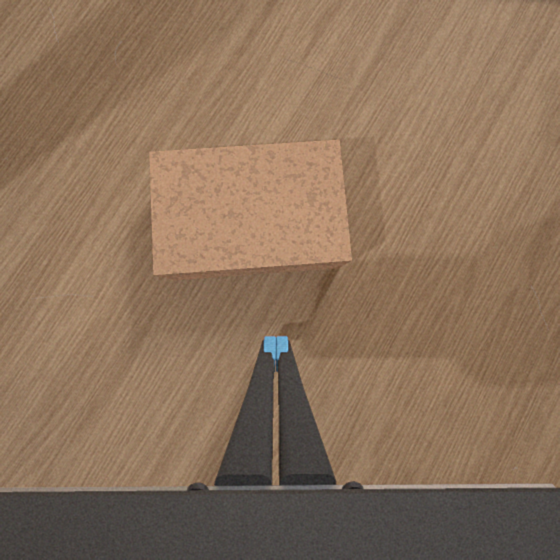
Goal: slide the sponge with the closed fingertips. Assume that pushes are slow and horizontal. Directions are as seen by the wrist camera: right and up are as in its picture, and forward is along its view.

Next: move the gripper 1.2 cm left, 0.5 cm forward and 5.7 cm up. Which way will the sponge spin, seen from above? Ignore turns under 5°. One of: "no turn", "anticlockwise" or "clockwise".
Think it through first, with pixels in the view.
The push goes from [275, 342] to [256, 242].
In the view, it goes mostly up.
The center of mass is at [251, 214].
The push's line passes through the center of mass.
Pushing up, through the center of mass, slides it with almost no turn.
Answer: no turn
